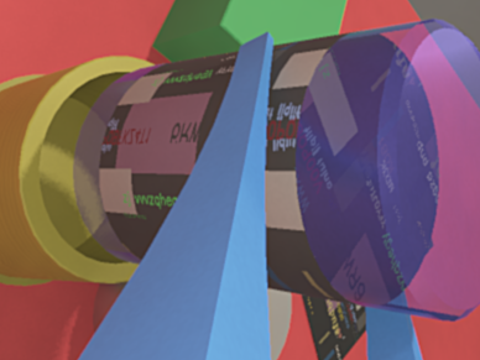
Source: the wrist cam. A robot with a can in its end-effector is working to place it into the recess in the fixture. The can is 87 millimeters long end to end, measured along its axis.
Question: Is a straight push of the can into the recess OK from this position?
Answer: No. Swing the can's back end 5° up in the image and 2° away from the camera, pivoting on its leading end. Then guide it straight in.
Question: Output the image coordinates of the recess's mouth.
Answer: [129, 162]
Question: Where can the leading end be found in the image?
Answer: [159, 160]
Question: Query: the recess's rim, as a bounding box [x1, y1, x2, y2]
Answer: [39, 71, 199, 263]
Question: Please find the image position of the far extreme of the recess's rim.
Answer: [198, 153]
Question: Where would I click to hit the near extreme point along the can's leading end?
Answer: [76, 171]
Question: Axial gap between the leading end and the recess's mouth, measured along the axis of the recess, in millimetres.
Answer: 13.3 mm
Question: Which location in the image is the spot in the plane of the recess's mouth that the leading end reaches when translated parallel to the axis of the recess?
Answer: [128, 164]
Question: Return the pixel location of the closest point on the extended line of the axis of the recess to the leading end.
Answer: [160, 158]
